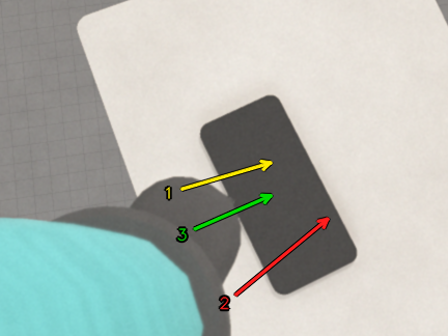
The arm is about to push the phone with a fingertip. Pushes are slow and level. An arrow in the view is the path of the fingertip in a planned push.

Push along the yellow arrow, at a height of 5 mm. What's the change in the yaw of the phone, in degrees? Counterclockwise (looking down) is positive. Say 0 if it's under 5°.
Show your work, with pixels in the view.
The push goes from [182, 188] to [270, 162].
In the view, it goes mostly right.
The center of mass is at [276, 192].
The push's line passes above the center of mass.
Pushing right, above the center of mass, turns it clockwise.
Answer: -32
